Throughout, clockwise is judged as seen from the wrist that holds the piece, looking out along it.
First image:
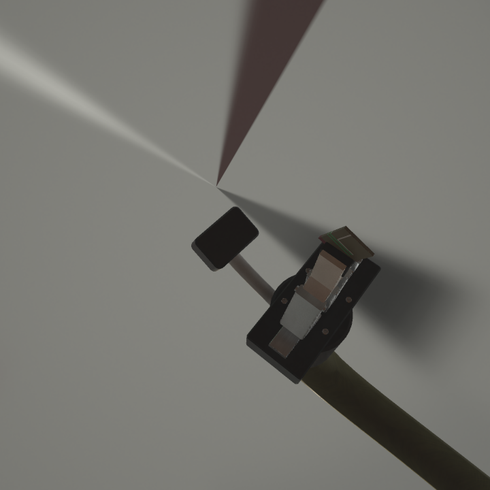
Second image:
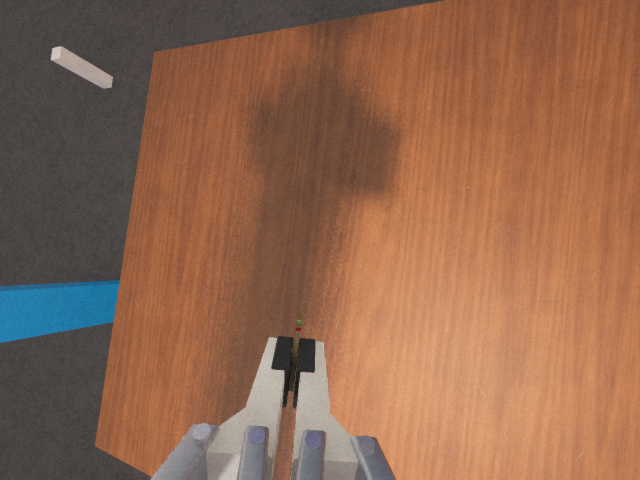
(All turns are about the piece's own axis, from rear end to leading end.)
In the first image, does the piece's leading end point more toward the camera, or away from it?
toward
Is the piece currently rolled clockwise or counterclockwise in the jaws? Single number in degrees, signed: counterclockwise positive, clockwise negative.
-1
